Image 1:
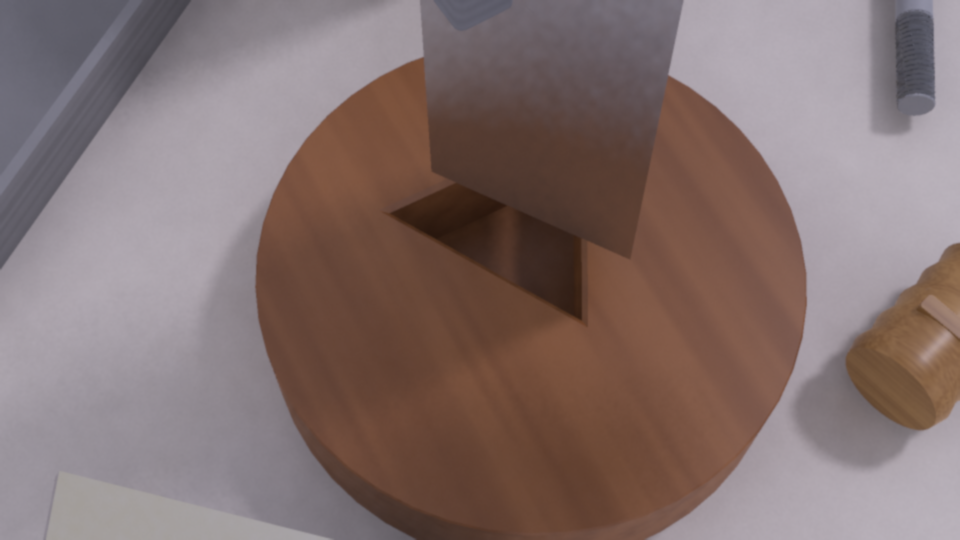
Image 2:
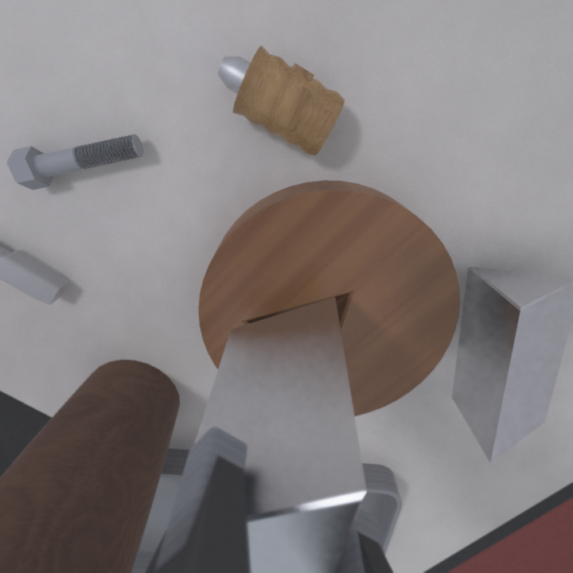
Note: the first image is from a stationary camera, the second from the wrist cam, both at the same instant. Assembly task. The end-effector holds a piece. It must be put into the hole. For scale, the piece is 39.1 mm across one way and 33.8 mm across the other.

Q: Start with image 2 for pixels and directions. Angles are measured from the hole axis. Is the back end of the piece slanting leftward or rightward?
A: It slants leftward.
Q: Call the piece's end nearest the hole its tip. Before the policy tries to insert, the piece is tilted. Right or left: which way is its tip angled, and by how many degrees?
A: Right, 2 degrees
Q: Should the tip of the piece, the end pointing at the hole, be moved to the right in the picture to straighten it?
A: No
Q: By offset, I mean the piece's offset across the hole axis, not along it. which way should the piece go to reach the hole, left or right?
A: right
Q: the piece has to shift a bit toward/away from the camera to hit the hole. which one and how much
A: away, 5.6 mm
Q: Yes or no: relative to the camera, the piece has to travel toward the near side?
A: No
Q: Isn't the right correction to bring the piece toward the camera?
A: No
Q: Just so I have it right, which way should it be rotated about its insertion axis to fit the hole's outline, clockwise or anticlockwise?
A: Clockwise
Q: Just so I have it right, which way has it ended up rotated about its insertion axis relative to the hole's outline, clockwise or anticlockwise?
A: Anticlockwise
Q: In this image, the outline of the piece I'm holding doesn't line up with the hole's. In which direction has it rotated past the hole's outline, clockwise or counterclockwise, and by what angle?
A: Counterclockwise, 4°.
